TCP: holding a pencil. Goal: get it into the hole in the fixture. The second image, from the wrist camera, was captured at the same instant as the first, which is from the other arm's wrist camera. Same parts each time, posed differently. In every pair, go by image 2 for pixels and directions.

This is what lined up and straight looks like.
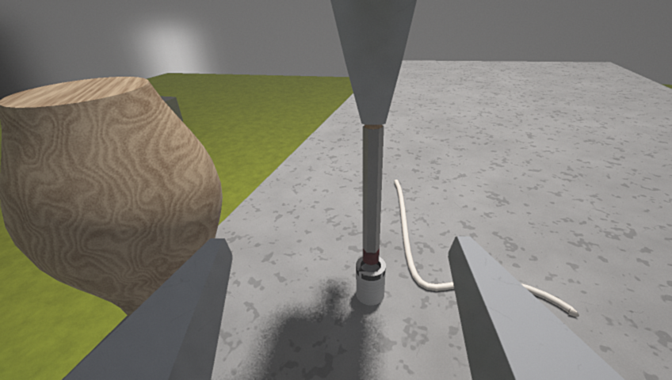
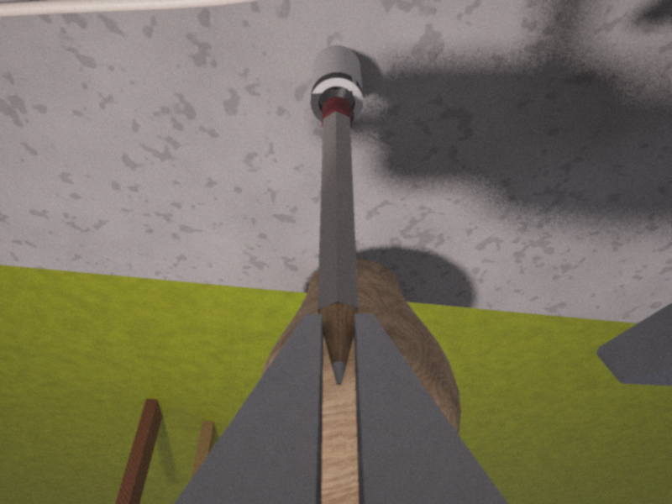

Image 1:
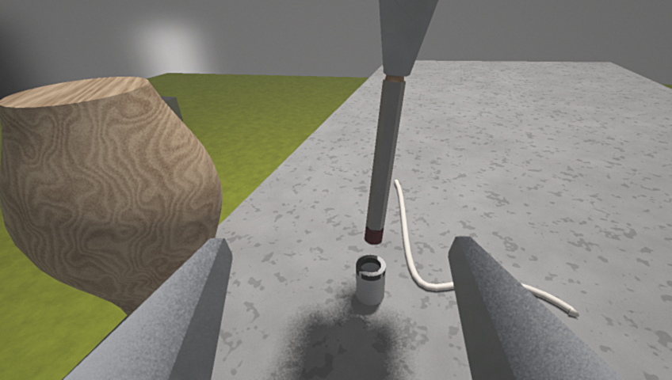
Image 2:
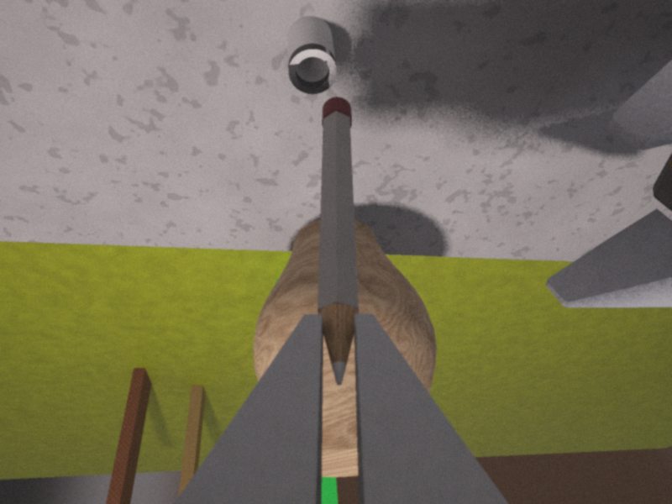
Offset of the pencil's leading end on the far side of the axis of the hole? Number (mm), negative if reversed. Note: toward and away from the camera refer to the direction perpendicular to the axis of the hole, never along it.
-0.7

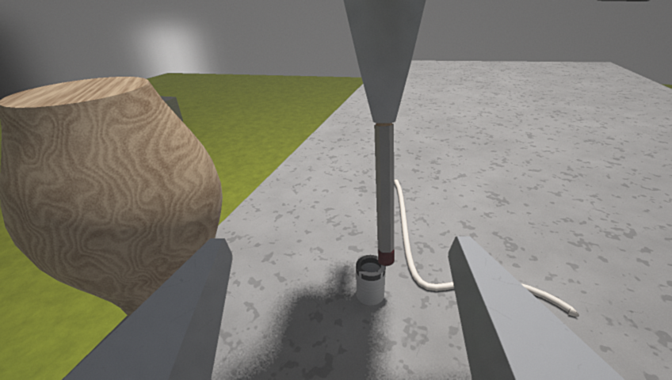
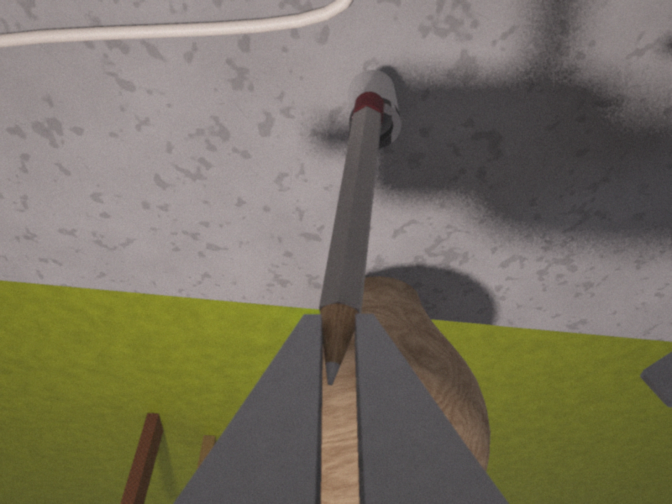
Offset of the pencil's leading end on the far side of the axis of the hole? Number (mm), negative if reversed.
-9.9

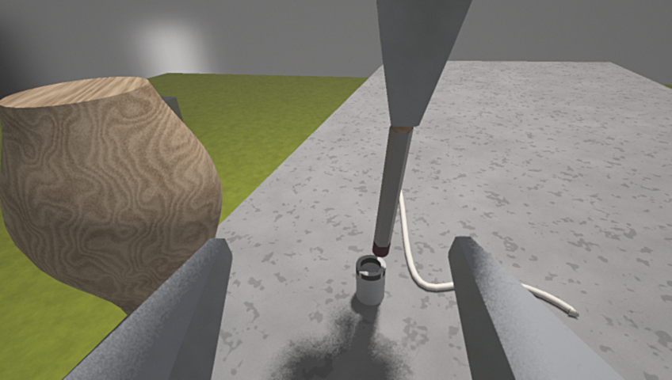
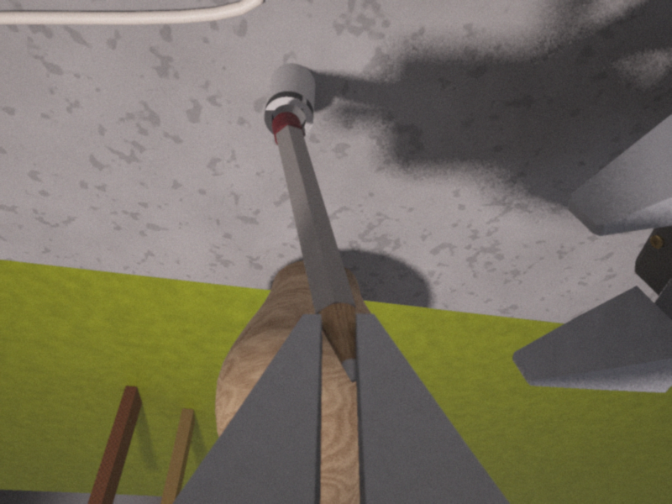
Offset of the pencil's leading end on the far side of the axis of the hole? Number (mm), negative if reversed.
-5.6

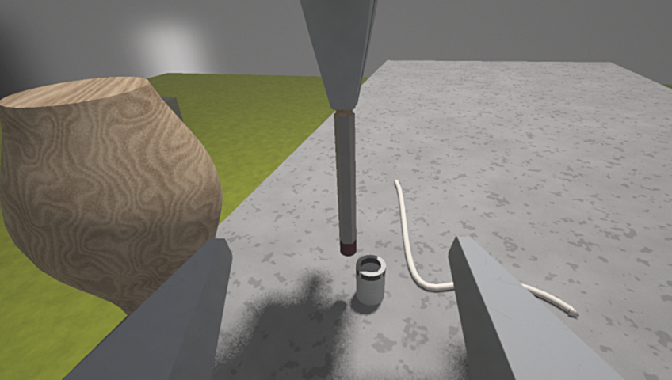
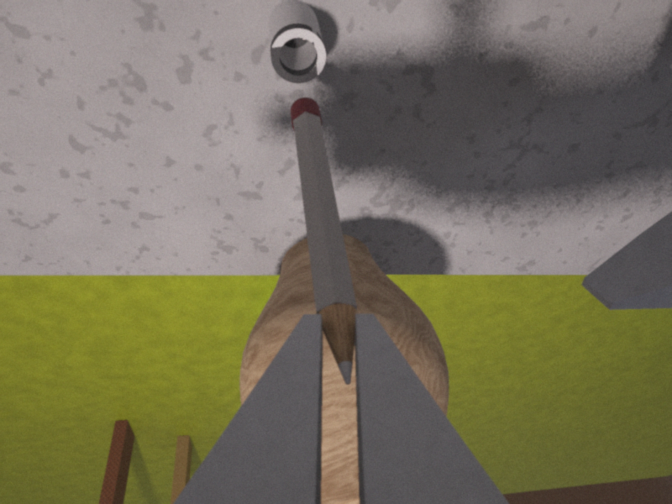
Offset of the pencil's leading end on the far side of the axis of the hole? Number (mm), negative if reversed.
14.0
